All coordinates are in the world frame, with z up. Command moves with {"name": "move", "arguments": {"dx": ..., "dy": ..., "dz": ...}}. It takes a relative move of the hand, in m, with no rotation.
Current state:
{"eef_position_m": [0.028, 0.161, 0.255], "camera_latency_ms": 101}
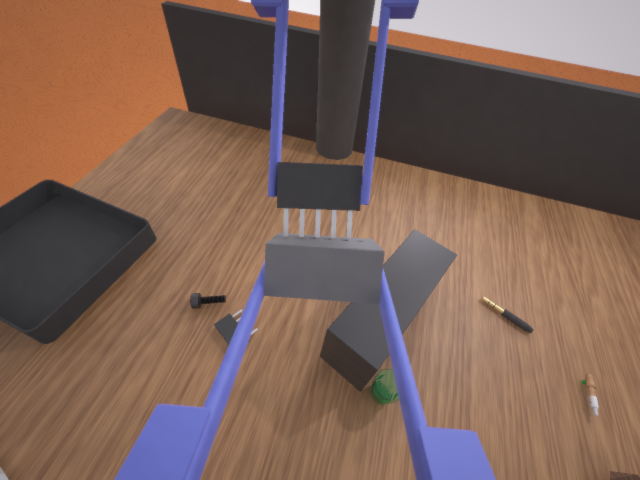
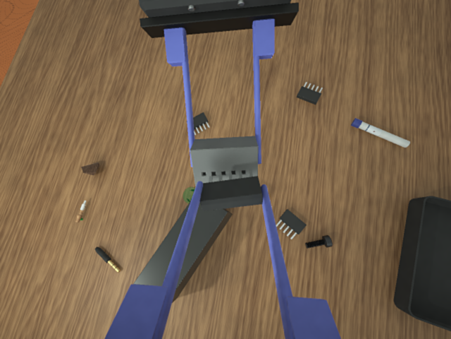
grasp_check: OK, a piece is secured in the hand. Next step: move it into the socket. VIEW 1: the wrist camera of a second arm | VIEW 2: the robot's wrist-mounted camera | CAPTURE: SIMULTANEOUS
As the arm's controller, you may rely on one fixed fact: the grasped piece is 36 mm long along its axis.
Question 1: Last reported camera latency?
101 ms
